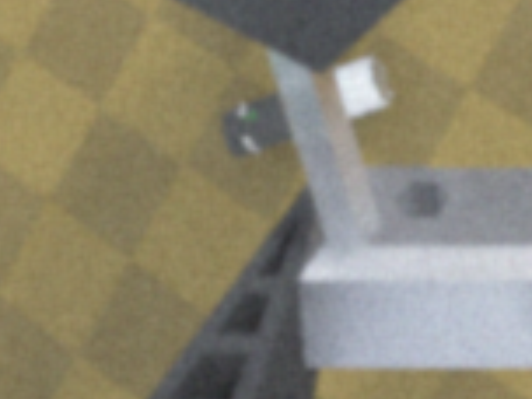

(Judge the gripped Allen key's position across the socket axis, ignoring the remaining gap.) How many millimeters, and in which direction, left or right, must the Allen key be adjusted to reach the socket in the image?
8 mm, right
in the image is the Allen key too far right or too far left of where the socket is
too far left
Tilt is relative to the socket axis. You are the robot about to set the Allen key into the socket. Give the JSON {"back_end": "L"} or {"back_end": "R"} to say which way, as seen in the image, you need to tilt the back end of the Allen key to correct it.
{"back_end": "R"}
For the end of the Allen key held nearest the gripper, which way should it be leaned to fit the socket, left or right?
right
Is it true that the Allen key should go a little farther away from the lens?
Yes
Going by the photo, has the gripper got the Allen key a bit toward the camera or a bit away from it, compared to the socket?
A bit toward the camera, 8 mm.
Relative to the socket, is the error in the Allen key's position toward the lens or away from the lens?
Toward the lens
